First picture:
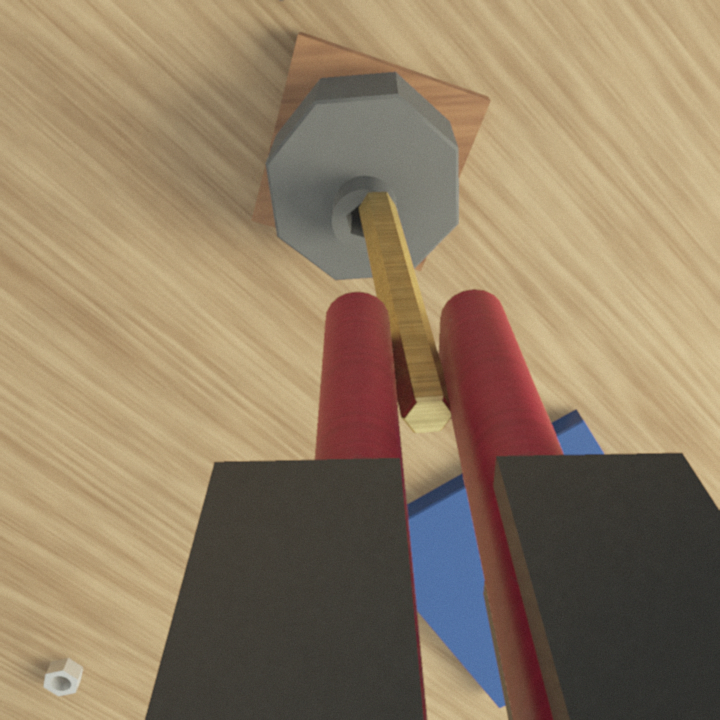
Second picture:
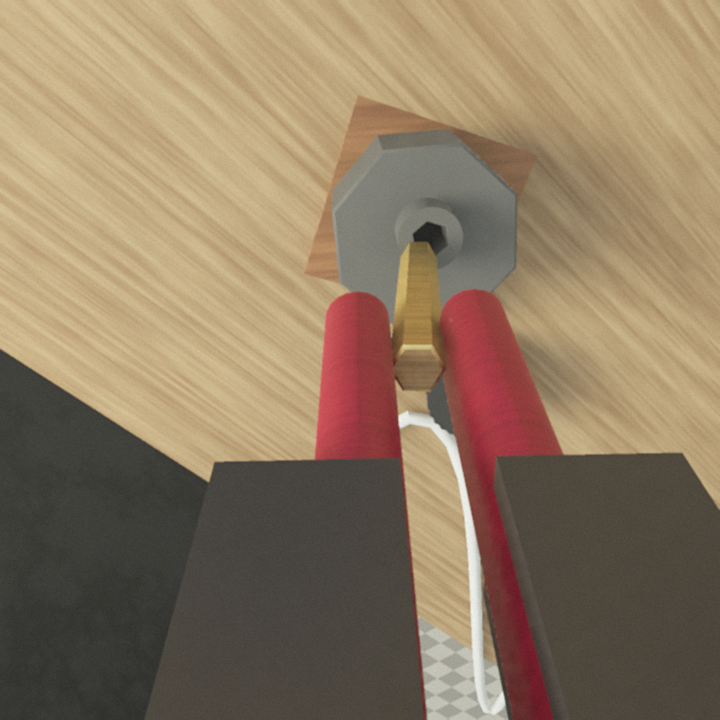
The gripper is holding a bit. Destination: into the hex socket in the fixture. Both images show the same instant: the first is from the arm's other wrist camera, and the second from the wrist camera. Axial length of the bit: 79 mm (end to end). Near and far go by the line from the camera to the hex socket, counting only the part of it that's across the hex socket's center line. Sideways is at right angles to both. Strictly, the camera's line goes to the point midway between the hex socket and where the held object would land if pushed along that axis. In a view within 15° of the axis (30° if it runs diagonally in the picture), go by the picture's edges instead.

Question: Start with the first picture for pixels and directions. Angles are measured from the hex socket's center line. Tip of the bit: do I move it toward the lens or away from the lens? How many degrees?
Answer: Away from the lens, 5°
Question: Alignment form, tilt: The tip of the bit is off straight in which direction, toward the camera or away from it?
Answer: The tip is off straight by 5° toward the camera.
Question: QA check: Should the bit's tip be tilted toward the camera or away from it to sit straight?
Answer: The tip should be tilted 5° away from the camera.
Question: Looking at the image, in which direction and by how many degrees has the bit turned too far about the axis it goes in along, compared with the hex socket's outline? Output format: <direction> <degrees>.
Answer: counterclockwise 19
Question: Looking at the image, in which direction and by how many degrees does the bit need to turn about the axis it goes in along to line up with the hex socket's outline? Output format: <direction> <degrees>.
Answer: clockwise 19
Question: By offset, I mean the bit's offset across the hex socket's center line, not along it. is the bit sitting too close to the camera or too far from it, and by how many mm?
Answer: too close to the camera, 4.5 mm
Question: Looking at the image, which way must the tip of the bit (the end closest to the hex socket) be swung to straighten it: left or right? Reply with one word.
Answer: right
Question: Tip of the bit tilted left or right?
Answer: Left
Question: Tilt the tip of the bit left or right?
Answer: Right
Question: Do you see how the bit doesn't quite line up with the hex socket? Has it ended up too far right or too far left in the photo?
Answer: It's ended up too far right.
